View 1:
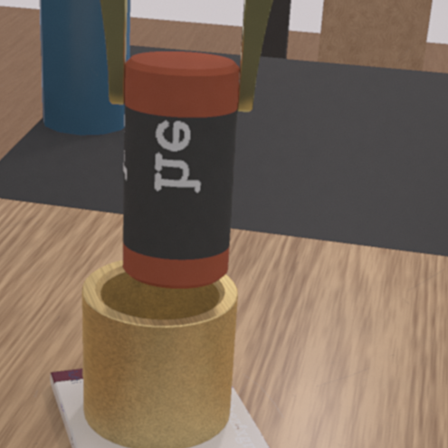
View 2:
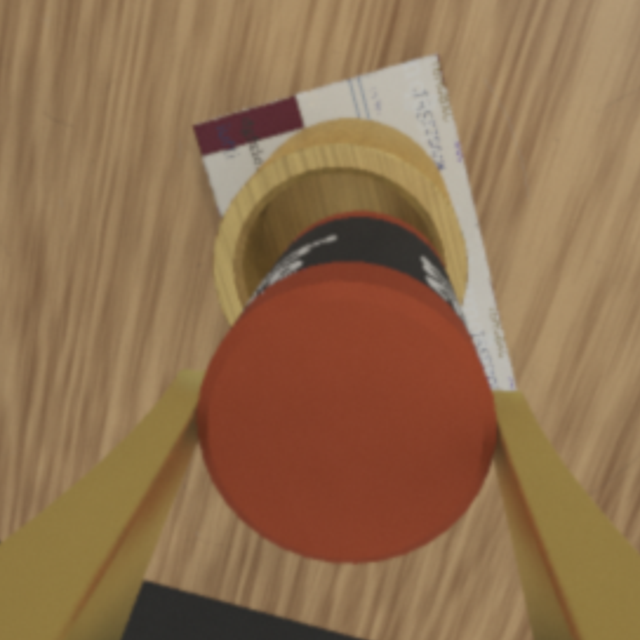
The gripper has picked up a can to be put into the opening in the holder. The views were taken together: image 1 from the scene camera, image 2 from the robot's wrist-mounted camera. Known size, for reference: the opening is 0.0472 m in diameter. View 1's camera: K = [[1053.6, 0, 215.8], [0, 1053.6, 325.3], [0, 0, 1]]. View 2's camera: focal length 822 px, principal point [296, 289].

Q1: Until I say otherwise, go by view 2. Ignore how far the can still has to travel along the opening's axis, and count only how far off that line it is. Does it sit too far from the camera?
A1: Yes.
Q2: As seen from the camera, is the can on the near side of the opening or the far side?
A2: far
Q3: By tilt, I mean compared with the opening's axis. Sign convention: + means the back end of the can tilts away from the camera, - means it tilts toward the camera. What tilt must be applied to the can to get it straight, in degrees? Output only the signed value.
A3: +5
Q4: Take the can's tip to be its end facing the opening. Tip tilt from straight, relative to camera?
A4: 5° away from the camera.
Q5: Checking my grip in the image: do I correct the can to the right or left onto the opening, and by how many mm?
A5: Left, 6 mm
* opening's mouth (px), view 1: [160, 288]
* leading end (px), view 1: [175, 271]
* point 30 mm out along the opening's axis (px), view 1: [162, 218]
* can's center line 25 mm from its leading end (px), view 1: [177, 209]
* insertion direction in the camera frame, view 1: [-0.05, 0.88, 0.48]
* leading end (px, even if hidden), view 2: [360, 298]
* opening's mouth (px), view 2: [338, 272]
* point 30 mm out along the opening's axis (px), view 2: [329, 314]
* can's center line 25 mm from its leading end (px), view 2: [356, 326]
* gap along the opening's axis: 9 mm
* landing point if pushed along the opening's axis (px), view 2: [361, 286]
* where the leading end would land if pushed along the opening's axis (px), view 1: [174, 293]
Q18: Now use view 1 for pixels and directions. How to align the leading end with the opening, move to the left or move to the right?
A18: left
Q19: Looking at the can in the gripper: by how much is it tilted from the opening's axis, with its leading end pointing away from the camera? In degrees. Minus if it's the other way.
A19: -5
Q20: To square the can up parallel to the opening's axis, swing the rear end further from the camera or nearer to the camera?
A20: nearer
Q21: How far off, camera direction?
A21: 3 mm too close to the camera.
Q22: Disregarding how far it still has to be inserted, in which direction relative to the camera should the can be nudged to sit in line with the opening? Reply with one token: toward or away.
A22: away
